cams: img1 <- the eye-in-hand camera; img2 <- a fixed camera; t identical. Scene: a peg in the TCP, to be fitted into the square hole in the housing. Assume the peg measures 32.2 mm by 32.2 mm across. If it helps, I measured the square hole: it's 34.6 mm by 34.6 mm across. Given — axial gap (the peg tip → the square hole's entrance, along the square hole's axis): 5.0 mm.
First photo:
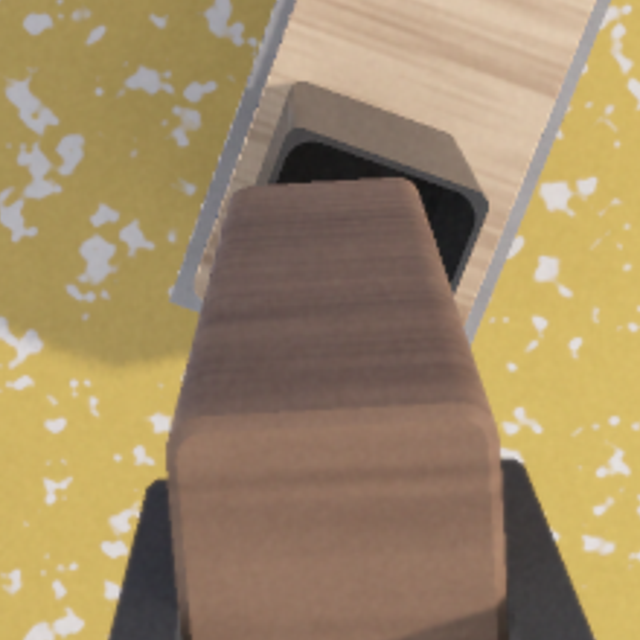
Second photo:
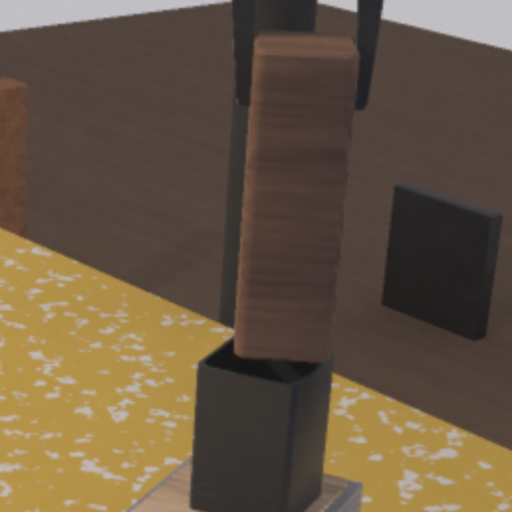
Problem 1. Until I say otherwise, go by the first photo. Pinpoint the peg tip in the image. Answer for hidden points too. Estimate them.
(328, 272)

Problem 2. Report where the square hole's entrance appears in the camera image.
(354, 258)

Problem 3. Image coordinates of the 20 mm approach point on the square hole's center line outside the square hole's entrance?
(358, 293)

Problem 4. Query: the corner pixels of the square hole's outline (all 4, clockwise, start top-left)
(294, 132), (484, 201), (412, 381), (226, 315)

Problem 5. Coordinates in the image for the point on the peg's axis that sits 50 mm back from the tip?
(332, 379)

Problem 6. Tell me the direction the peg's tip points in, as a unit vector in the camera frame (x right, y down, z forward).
[0.03, -0.16, 0.99]

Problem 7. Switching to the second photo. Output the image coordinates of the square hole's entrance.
(266, 358)

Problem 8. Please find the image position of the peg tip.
(281, 344)

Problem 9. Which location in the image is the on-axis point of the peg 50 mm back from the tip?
(293, 201)

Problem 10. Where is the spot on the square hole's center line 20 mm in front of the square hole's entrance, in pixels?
(271, 303)

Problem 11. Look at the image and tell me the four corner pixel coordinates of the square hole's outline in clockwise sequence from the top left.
(199, 364), (240, 333), (332, 352), (294, 385)

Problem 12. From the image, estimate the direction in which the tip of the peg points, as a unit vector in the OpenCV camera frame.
[-0.04, 0.87, 0.50]

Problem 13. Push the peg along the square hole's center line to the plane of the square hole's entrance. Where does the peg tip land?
(280, 358)

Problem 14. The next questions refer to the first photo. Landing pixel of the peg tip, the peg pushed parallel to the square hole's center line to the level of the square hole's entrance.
(327, 264)

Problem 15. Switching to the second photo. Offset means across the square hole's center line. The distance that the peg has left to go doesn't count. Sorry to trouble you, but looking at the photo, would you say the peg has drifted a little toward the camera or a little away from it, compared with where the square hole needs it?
away

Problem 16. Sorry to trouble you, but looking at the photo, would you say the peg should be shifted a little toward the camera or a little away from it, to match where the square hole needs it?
toward

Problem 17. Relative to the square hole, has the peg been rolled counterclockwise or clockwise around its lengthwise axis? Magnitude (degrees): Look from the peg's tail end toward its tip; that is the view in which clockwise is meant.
Counterclockwise, 24 degrees

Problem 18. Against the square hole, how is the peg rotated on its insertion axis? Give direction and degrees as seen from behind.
Anticlockwise 24°

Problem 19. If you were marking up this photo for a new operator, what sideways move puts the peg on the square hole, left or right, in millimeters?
Left, 4.6 mm

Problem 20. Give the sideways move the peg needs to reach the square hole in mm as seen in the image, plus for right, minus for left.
-4.6 mm
